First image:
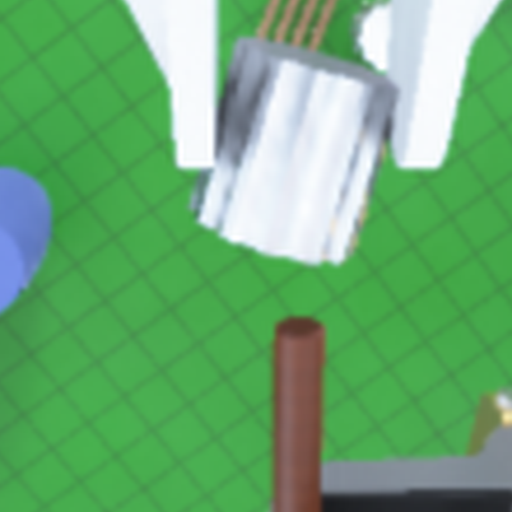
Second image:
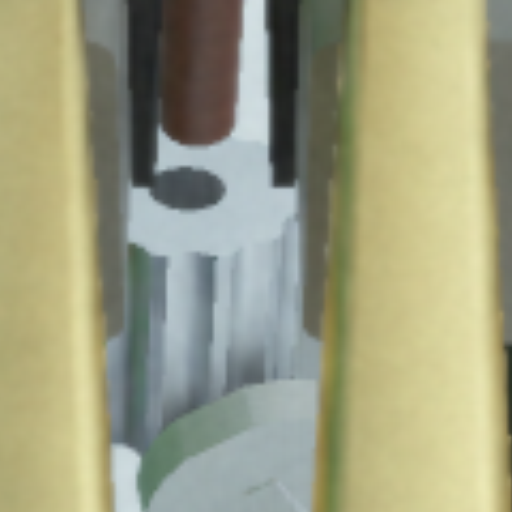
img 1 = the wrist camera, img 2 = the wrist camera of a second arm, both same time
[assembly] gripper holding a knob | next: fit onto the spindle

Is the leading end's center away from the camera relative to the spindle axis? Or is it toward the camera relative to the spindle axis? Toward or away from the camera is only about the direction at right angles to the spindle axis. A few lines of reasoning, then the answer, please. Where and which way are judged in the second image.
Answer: The second image: leading end at [186, 188], spindle at [196, 121]
The first image: leading end at [270, 229], spindle at [299, 324]
Let g be the gap along the axis, d the offset away from the second image's camera, and s the offset to the right in the second image
s ≈ -0.6 mm
In the second image it looks 5.7 mm out along the axis: 0.67 g - 0.74 d = 5.7
In the first image it looks -3.7 mm across the axis (right is positive): -0.94 d + 0.33 s = -3.7
Solving: g = 12.6 mm, d = 3.7 mm
Answer: away
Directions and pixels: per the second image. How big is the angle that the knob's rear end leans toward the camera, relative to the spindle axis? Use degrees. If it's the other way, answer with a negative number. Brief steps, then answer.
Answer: Leading end at [186, 188]
20 mm back along its center line: [178, 380]
If it were straight, that would be at [180, 333]
The difference has a component of 52.9 px toward the camera
At about 9.32 px/mm, that's 52.9 / 9.32 = 5.7 mm
Its rear end leans asin(5.7 / 20) = 17° that way, so its leading end points away from the camera
Answer: 17
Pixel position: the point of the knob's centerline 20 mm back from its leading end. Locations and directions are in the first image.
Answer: [319, 68]
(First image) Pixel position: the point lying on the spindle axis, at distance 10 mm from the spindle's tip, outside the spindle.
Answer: [301, 248]
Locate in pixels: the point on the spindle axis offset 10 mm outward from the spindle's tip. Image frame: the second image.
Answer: [192, 203]
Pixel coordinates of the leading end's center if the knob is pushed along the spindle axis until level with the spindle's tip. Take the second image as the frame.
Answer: [191, 86]
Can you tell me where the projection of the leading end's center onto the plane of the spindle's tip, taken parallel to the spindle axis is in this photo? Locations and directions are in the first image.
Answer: [269, 326]
